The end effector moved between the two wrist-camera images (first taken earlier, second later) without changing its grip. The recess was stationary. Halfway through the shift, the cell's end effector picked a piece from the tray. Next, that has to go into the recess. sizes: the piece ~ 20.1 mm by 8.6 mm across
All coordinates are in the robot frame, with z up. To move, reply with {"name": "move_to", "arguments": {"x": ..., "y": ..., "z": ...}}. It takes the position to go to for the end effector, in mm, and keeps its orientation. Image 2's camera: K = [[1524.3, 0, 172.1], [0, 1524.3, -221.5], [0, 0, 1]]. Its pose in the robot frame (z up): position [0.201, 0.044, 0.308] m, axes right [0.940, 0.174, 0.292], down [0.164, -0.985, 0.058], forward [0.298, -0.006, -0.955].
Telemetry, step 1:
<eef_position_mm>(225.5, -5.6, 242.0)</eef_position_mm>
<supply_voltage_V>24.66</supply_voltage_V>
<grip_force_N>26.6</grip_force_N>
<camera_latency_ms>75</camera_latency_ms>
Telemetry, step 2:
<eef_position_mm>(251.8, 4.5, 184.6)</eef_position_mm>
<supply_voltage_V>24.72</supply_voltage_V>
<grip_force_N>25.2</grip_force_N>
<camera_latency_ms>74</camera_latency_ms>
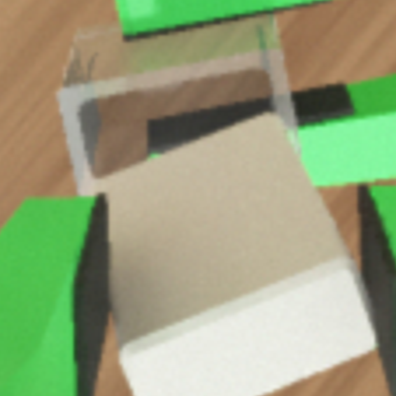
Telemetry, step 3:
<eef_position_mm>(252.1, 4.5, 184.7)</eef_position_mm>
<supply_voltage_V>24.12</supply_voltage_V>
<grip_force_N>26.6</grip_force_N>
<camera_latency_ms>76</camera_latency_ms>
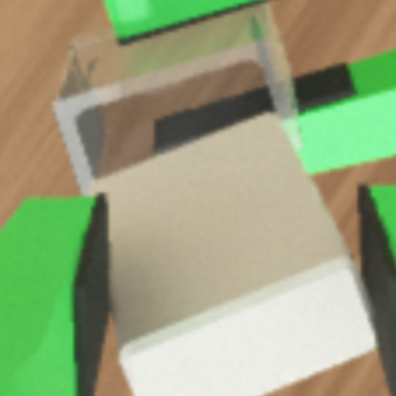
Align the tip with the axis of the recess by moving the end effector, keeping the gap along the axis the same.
{"name": "move_to", "arguments": {"x": 250.0, "y": 6.2, "z": 184.3}}
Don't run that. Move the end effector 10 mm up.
{"name": "move_to", "arguments": {"x": 252.1, "y": 4.5, "z": 194.7}}
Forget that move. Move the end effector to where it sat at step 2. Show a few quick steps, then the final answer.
Now at (252.1, 4.5, 184.7)
Move by (-0.3, 0.0, -0.1)
x: 252.1 - 0.3 = 251.8
y: 4.5 + 0.0 = 4.5
z: 184.7 - 0.1 = 184.6
Answer: {"name": "move_to", "arguments": {"x": 251.8, "y": 4.5, "z": 184.6}}
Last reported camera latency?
76 ms
